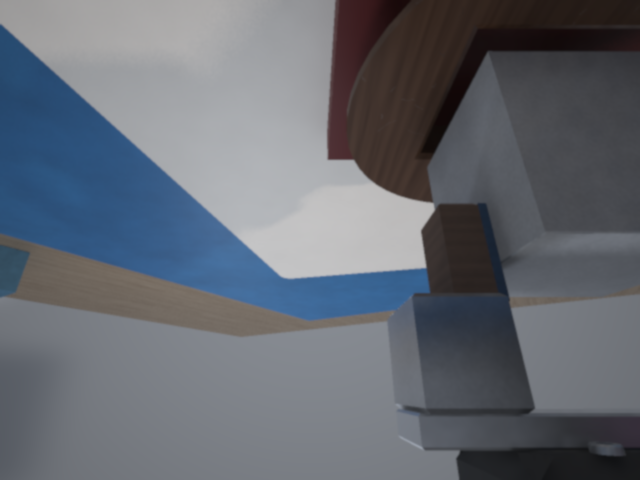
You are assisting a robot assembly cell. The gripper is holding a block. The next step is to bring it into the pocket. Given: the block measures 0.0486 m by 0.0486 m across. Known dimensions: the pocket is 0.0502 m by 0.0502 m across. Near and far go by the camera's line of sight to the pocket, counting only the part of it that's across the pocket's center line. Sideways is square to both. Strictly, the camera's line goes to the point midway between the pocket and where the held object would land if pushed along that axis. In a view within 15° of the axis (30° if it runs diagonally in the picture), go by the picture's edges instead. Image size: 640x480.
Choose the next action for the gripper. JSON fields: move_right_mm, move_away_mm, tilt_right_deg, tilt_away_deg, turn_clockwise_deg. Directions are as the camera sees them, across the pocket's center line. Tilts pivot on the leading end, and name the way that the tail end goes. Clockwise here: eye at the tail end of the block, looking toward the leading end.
{"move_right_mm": -0.4, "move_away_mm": -0.6, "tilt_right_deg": 0, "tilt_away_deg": 0, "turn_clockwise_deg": 0}
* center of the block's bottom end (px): (528, 120)
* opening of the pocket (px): (522, 107)
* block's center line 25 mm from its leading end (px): (552, 188)
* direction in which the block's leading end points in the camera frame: [0.00, -0.91, 0.42]
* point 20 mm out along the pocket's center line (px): (539, 158)
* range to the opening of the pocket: 13.5 cm
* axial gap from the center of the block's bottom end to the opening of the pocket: 5 mm
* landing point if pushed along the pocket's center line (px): (524, 107)
